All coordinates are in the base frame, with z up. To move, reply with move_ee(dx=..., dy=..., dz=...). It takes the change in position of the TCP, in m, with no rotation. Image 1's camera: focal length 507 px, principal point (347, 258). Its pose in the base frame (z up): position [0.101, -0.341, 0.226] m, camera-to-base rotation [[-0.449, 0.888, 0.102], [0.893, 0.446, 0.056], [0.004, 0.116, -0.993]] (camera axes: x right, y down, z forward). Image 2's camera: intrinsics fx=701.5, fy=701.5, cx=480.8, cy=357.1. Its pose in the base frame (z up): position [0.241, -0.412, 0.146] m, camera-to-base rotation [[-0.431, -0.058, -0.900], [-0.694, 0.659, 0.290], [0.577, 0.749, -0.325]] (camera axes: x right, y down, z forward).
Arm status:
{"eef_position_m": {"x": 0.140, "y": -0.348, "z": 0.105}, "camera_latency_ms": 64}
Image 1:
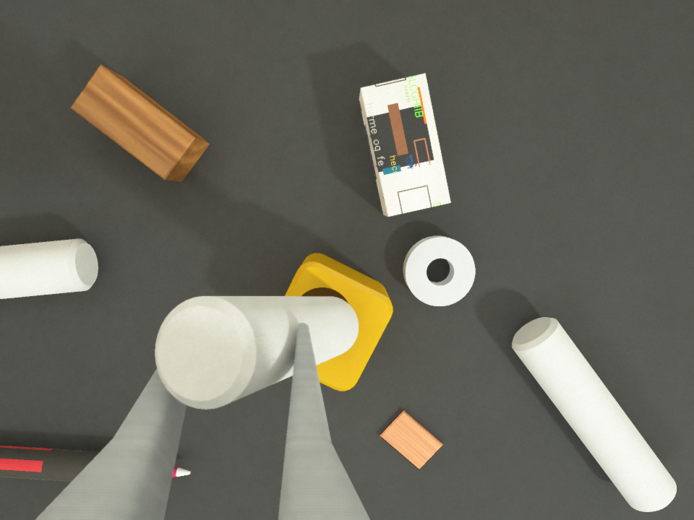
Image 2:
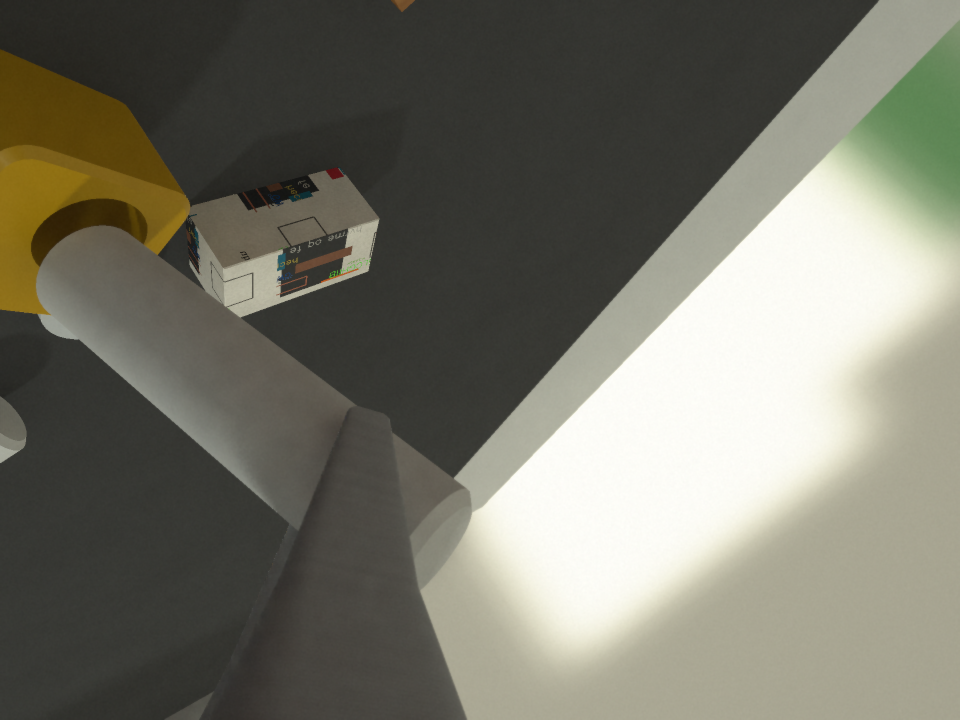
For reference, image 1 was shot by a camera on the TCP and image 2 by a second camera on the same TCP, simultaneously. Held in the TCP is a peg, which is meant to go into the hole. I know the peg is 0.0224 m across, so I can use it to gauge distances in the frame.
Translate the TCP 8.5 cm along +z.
move_ee(dx=0.000, dy=0.000, dz=0.085)
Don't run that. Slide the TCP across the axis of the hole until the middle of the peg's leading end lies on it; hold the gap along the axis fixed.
move_ee(dx=-0.001, dy=-0.004, dz=0.000)
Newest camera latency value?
64 ms
